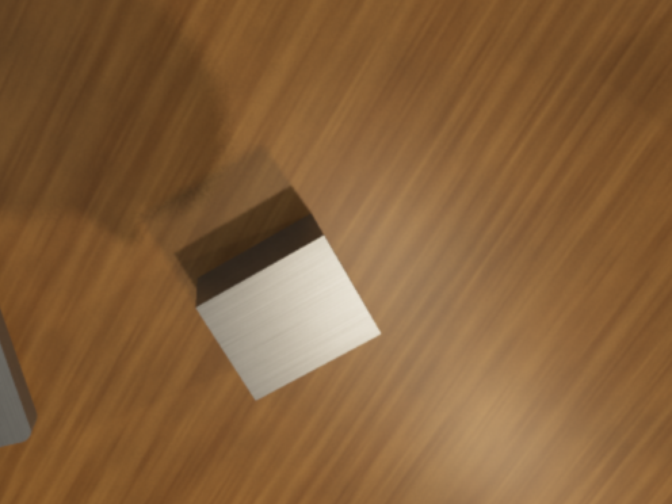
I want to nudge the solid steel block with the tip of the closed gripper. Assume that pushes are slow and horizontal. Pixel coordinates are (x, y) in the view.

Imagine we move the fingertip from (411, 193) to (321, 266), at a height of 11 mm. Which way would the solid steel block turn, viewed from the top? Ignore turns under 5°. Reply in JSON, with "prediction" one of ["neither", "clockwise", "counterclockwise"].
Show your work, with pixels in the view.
In the view, it goes mostly left.
The center of mass is at (284, 304). Projected to the push's height, it's at (283, 300).
The push's line passes through the center of mass.
Pushing left, through the center of mass, slides it with almost no turn.
Answer: {"prediction": "neither"}
